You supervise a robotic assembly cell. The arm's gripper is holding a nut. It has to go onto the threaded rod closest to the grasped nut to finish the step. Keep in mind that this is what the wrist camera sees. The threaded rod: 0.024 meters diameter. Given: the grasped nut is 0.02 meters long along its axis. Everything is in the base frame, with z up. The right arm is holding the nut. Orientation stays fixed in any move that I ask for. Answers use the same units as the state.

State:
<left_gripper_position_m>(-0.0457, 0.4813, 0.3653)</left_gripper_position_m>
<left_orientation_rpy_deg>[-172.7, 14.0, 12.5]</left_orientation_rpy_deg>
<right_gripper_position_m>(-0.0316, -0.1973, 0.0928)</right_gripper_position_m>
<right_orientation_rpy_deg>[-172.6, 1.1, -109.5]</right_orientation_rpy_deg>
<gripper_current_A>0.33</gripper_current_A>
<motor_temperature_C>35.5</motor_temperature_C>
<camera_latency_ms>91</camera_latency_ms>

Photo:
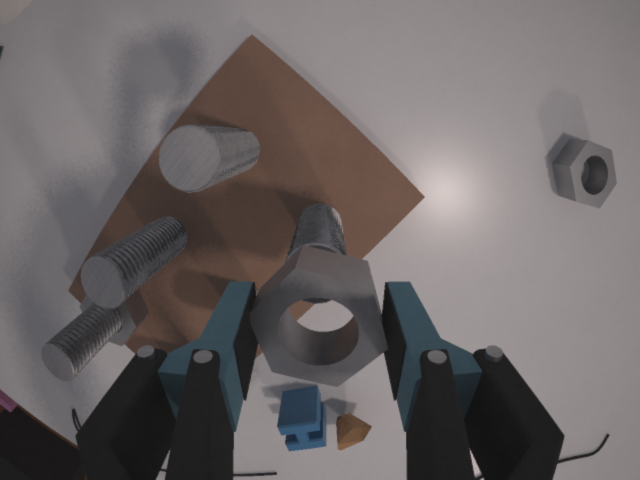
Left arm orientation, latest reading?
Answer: [-172.7, 14.0, 12.5]
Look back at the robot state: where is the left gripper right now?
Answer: (-0.0457, 0.4813, 0.3653)
